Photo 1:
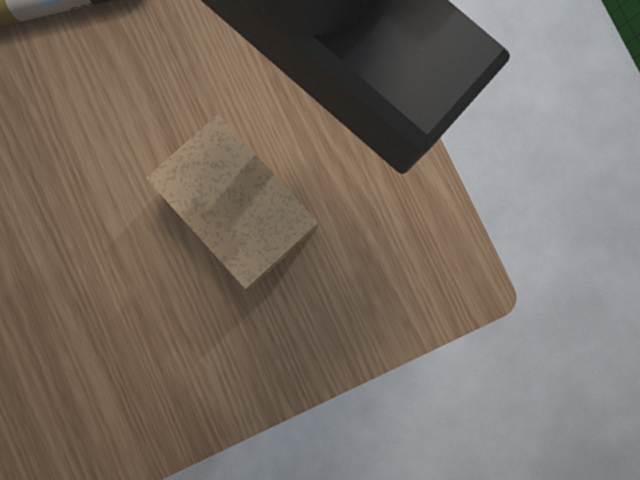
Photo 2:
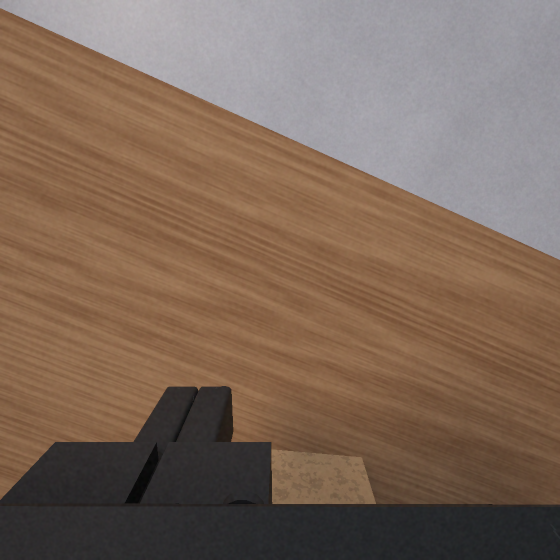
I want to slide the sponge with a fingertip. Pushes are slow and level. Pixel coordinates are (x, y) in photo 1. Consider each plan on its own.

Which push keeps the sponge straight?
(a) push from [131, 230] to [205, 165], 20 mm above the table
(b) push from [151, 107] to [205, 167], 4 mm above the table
(b)
